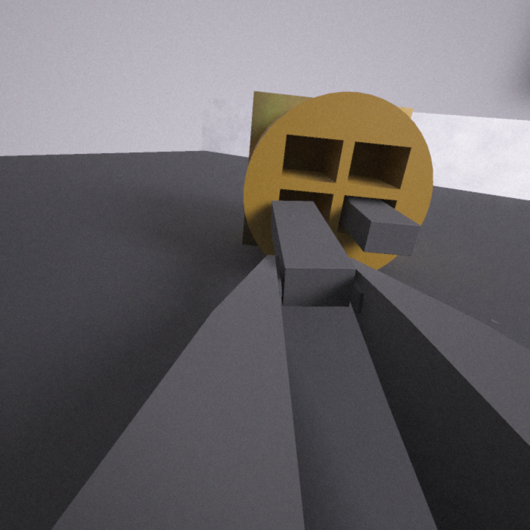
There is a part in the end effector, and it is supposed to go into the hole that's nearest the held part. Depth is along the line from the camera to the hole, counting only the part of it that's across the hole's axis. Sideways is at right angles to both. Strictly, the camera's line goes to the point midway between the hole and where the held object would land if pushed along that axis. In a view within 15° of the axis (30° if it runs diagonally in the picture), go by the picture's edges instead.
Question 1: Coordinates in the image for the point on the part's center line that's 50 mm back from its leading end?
[303, 246]
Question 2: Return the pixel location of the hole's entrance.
[304, 210]
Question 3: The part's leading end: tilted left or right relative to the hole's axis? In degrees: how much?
0°
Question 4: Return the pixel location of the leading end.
[291, 213]
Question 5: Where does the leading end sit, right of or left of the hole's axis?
left
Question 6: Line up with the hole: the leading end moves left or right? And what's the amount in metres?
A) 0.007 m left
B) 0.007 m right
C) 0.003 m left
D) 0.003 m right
B
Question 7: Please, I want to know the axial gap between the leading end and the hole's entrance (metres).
0.001 m
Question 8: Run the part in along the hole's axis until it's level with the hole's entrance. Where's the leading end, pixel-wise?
[291, 213]
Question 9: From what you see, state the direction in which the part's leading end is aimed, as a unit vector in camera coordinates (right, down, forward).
[-0.02, -0.45, 0.89]
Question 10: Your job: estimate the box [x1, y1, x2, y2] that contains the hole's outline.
[275, 188, 333, 231]
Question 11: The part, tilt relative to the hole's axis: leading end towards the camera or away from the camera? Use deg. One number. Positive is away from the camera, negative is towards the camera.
-3
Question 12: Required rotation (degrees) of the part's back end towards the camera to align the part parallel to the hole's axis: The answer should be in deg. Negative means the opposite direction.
+3
